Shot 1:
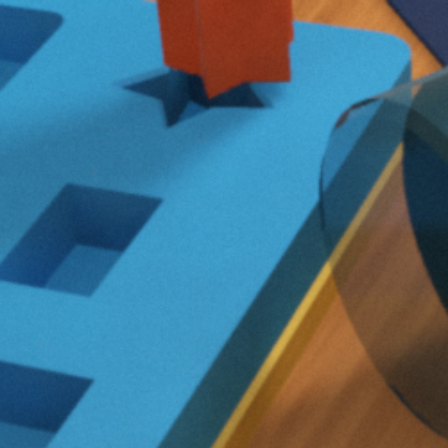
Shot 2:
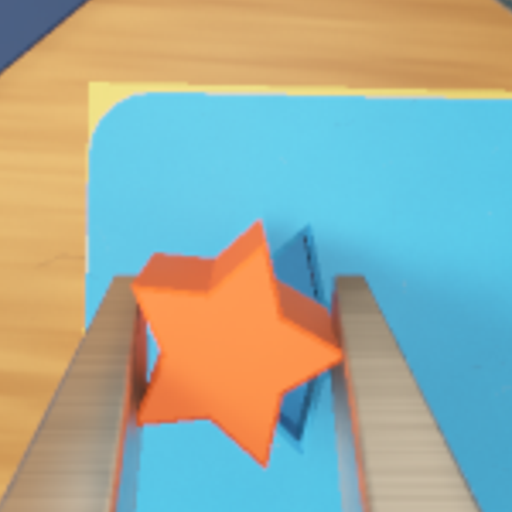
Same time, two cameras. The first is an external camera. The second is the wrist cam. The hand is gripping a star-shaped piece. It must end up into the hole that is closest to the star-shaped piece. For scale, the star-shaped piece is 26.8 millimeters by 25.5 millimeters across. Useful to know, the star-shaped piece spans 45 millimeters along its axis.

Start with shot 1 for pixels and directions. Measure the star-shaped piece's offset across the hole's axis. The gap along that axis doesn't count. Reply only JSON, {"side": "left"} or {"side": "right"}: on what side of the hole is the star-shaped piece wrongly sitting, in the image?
{"side": "right"}
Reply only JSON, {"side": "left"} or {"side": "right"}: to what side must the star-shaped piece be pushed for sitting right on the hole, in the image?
{"side": "left"}
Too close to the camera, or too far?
Too far.
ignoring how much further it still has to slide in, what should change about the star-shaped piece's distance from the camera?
make it closer
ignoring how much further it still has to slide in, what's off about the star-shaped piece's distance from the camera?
it's too far
